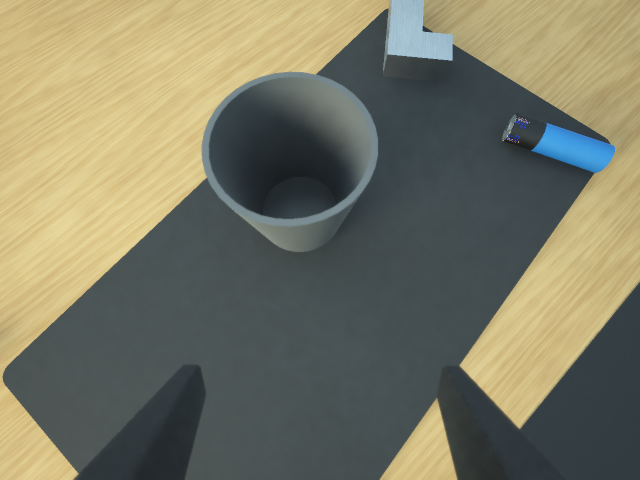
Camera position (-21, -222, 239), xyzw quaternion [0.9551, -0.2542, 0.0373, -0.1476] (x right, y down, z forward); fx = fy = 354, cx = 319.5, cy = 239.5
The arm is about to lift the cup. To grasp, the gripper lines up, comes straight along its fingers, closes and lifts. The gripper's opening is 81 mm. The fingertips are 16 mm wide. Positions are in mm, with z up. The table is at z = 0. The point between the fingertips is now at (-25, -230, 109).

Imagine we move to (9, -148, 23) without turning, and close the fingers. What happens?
It's held firmly, and lifts cleanly.

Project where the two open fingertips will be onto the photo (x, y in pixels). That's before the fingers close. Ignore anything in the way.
(242, 224) and (367, 224)

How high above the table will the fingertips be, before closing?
23 mm
